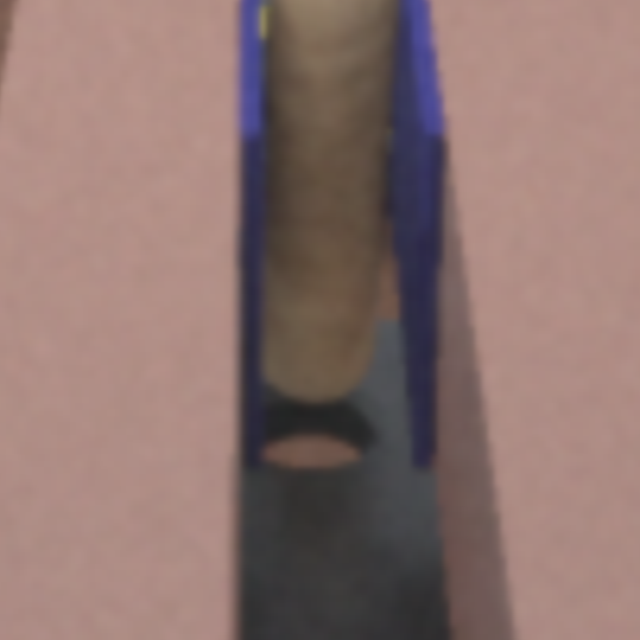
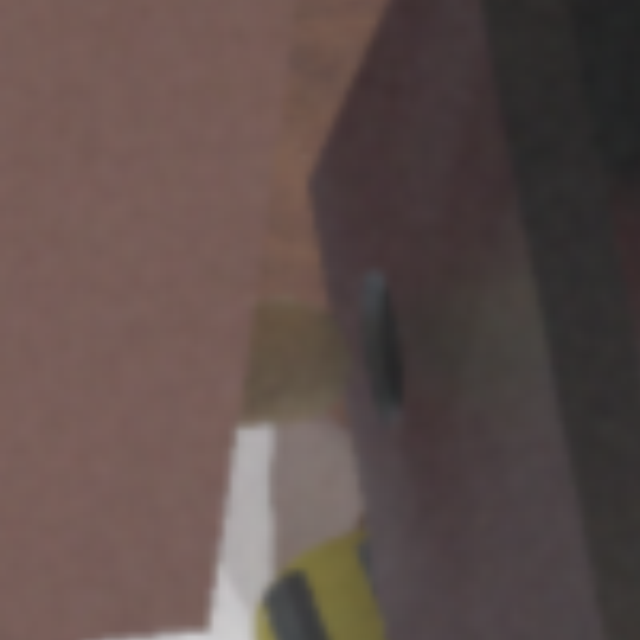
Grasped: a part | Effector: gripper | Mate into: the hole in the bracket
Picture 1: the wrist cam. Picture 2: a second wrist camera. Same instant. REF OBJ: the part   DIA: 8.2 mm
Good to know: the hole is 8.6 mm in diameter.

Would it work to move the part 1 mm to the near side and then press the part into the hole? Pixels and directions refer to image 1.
No. Tilt the part's tail end 2.4 degrees left, pivoting on its tip. Then make that move, and guide it straight in.
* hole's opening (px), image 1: (310, 420)
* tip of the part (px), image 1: (312, 389)
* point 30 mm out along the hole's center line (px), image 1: (312, 26)
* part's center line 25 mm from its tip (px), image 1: (330, 66)
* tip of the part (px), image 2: (348, 357)
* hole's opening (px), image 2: (381, 349)
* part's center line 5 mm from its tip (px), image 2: (272, 362)
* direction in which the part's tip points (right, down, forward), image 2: [1.00, -0.07, 0.07]
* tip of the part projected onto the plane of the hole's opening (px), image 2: (379, 354)
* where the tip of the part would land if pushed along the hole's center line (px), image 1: (312, 414)
